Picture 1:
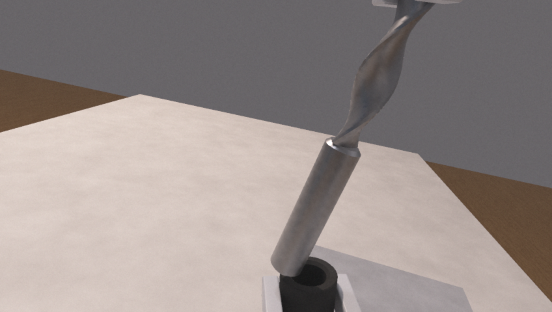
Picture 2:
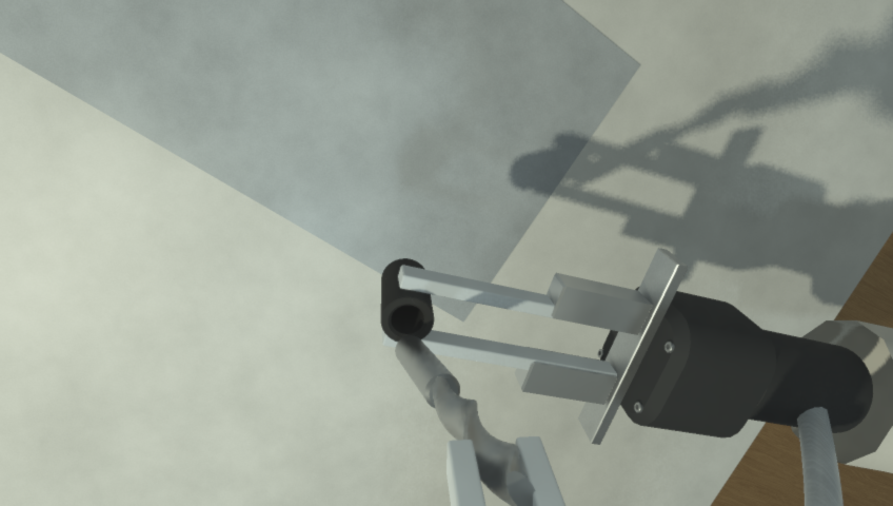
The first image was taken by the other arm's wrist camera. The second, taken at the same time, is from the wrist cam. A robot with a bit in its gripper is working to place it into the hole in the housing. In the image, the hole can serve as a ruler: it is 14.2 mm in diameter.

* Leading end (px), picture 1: (284, 266)
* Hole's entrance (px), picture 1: (308, 272)
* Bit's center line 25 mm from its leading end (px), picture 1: (310, 213)
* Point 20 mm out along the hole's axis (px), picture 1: (312, 227)
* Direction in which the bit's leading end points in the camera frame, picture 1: [-0.36, 0.86, 0.36]
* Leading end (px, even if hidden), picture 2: (409, 349)
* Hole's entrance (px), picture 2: (407, 321)
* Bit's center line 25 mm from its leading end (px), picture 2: (423, 367)
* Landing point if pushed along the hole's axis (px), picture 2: (408, 342)
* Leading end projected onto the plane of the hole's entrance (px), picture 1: (284, 278)
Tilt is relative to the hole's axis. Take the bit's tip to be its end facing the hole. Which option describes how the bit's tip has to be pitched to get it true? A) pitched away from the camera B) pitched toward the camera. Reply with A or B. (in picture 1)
B
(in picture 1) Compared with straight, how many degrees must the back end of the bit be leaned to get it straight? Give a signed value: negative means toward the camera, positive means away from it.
+2.5°
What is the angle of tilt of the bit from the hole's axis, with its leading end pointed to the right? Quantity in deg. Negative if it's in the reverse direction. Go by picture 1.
-19.0
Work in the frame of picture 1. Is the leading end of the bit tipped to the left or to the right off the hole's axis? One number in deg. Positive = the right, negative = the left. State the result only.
-19.0
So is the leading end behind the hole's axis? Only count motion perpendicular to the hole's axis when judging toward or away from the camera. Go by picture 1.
No
